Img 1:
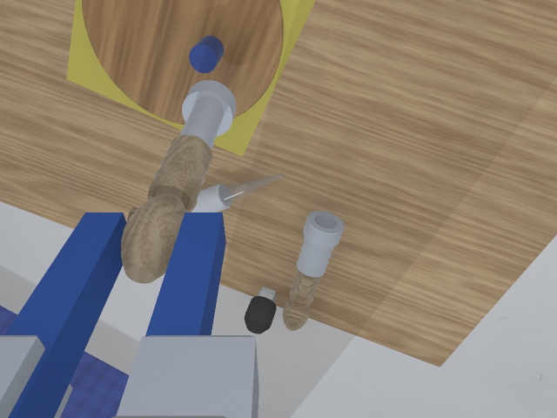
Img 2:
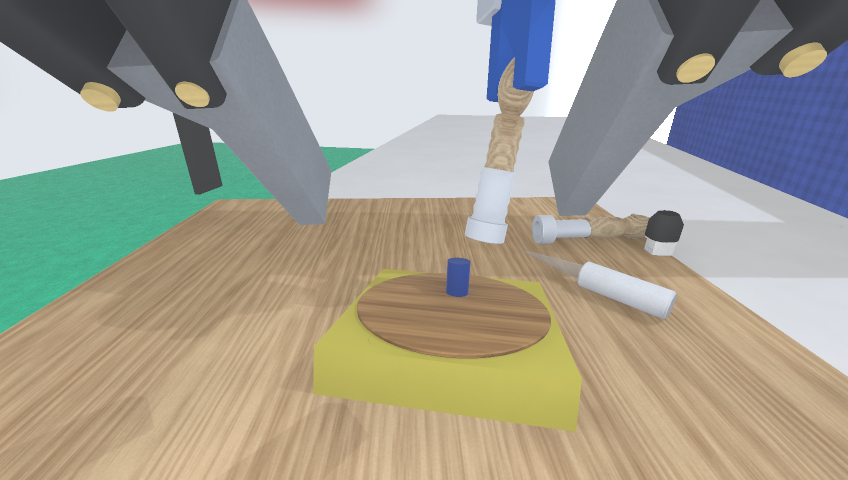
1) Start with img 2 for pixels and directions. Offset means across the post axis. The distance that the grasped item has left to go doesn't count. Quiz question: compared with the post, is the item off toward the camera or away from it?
Away from it
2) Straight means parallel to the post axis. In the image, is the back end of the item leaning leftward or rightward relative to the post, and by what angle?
Rightward, 7.7°
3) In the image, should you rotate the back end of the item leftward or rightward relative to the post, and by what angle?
Leftward, 7.7°
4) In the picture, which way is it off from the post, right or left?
right
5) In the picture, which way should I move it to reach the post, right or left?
left
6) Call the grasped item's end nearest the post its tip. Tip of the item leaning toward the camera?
Yes
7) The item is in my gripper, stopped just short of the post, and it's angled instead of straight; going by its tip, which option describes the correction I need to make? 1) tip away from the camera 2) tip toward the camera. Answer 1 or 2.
1
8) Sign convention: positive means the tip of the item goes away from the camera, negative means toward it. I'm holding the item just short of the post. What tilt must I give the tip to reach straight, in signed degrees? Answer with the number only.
2.6
